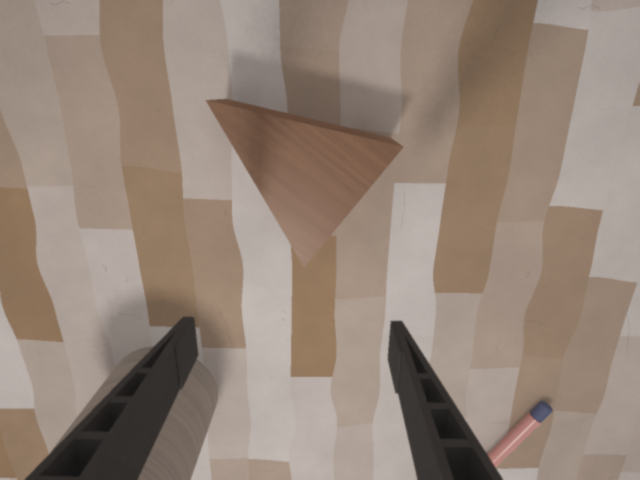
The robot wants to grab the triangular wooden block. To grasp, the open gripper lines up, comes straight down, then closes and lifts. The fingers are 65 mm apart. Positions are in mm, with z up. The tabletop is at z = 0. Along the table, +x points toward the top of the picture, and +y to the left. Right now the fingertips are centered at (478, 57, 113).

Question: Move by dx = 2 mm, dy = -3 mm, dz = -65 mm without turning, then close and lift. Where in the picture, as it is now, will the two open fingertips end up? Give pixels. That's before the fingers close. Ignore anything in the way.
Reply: (243, 257) and (376, 260)

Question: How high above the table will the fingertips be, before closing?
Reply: 48 mm

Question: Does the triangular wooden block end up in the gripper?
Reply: No
